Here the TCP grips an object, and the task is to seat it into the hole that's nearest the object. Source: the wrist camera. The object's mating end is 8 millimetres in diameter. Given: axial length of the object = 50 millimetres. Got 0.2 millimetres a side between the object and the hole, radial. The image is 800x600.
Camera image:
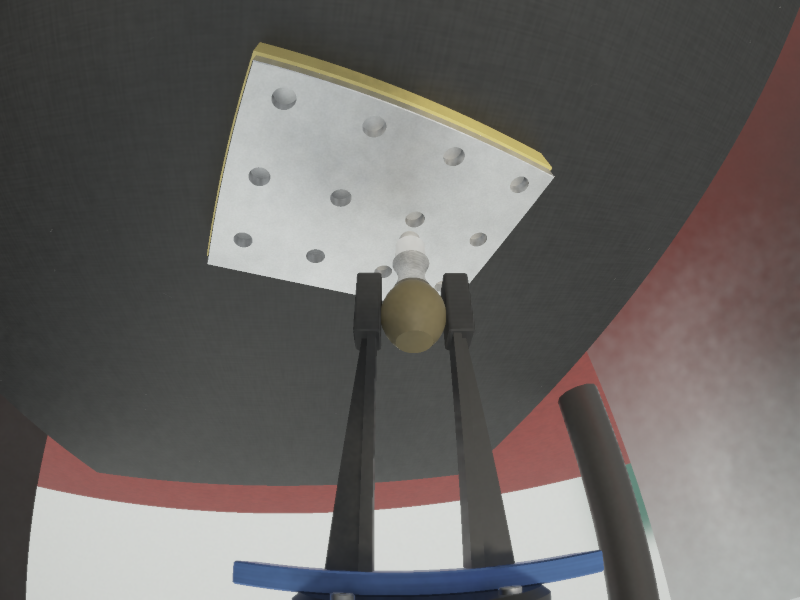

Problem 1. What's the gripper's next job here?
Swing the object's tail end 6 degrees right and 4 degrees away from the camera, pivoting on its tip. Shift the object 3.9 mm right. Then slide it straight in.
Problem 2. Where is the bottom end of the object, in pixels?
[409, 238]
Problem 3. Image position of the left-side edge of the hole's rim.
[405, 222]
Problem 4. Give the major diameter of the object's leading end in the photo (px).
20 px
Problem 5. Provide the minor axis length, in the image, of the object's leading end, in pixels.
16 px
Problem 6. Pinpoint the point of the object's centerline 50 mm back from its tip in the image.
[414, 341]
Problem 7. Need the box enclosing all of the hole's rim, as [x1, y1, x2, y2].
[405, 211, 424, 227]
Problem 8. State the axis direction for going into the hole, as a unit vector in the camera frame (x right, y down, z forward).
[-0.13, -0.76, 0.64]
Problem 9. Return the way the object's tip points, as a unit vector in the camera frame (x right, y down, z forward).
[-0.01, -0.73, 0.68]
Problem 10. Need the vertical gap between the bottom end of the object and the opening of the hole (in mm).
10.3 mm
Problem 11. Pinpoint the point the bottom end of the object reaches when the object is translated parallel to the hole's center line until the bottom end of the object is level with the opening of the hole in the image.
[405, 222]
